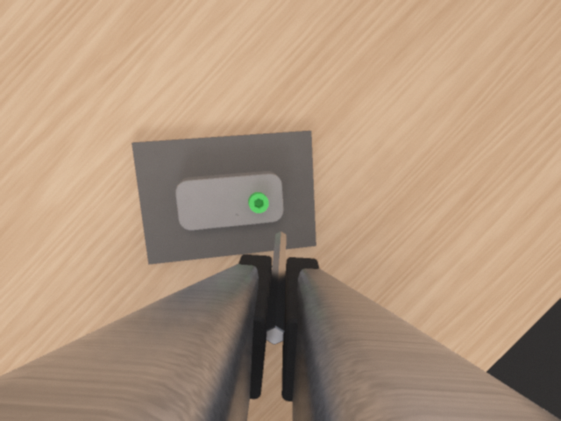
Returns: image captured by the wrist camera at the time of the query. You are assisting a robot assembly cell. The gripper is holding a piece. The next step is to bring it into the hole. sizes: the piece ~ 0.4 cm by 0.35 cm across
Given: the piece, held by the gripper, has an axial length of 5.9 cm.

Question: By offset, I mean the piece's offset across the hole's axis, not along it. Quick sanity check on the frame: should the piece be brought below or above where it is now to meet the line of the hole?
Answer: Above
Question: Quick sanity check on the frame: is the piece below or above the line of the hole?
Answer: Below
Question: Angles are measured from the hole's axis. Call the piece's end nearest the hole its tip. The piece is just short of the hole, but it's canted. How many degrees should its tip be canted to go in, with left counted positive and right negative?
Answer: +10.7°
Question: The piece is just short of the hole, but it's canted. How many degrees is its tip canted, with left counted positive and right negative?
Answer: -10.7°
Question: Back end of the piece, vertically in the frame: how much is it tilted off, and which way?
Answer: 1.9°, down
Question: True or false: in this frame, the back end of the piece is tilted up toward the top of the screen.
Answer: False
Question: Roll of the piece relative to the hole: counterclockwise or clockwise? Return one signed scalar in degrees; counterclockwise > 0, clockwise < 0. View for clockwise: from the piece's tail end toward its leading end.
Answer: -6.5
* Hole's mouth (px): (258, 203)
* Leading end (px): (280, 237)
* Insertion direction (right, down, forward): [-0.17, -0.21, 0.96]
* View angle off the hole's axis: 13.2 degrees
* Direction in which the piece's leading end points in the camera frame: [0.02, -0.25, 0.97]
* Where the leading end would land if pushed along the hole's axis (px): (263, 208)
